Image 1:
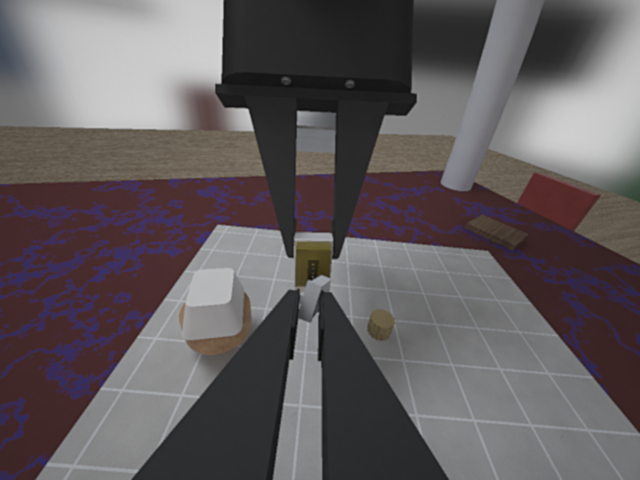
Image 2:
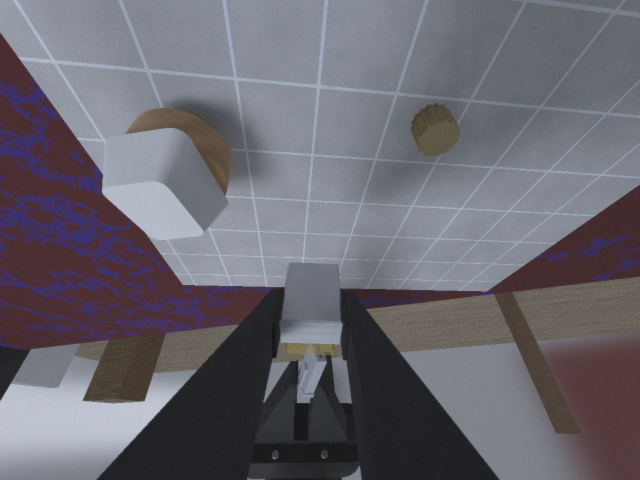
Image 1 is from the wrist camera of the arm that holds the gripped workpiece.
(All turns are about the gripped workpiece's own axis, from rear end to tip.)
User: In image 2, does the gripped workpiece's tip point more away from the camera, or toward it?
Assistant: Toward

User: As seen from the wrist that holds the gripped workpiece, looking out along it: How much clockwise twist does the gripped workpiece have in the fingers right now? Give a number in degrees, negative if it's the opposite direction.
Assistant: 13

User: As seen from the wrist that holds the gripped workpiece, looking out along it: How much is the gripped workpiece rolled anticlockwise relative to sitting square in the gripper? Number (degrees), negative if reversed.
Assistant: -13

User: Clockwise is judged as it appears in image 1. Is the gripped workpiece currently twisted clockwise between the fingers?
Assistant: Yes

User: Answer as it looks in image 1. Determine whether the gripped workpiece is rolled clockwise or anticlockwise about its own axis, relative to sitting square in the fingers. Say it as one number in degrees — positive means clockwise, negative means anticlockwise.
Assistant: 13
